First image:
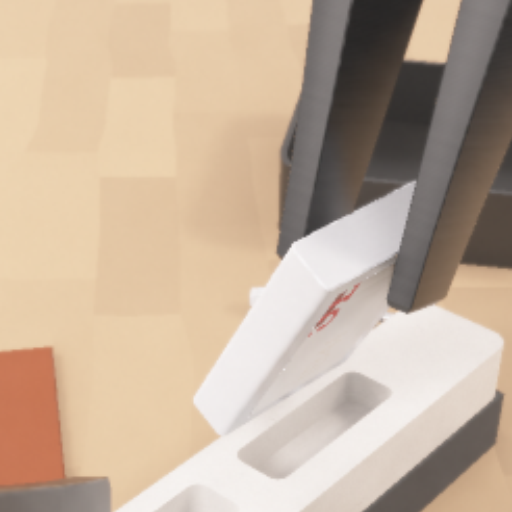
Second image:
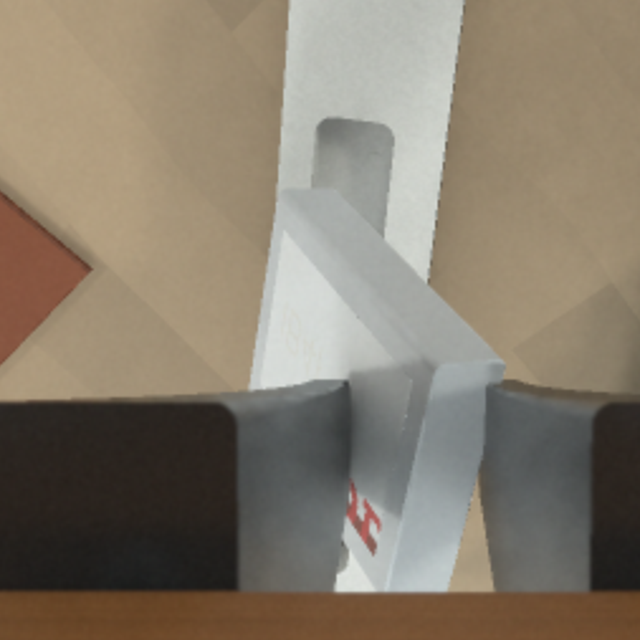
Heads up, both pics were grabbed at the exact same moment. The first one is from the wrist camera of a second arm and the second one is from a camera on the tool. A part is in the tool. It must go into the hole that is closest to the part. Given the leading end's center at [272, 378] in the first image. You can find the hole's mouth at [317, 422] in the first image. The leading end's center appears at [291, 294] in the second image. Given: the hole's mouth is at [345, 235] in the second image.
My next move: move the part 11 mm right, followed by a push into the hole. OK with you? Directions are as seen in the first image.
Not yet. Swing the part's tail end 21° left and 21° away from the camera, pivoting on its leading end. Turn it 4° counterclockwise, as seen from its tail end. Then make that move, and guide it straight in.

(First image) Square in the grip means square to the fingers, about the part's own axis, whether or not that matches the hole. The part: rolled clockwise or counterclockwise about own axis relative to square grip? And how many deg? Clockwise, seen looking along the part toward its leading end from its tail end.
clockwise, 12°
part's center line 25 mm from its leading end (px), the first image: [313, 323]
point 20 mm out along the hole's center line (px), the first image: [320, 354]
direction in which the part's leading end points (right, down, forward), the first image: [-0.39, 0.46, 0.80]
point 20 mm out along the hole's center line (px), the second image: [334, 277]
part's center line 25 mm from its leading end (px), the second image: [345, 364]
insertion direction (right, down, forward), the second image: [0.05, -0.43, 0.90]
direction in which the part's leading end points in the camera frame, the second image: [-0.44, -0.48, 0.76]
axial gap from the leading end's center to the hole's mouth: 13 mm
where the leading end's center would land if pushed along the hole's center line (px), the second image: [301, 266]
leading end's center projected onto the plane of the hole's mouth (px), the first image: [271, 423]

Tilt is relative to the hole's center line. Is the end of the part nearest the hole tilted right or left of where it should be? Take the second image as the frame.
left

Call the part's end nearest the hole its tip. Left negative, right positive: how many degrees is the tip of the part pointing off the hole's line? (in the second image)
-29°
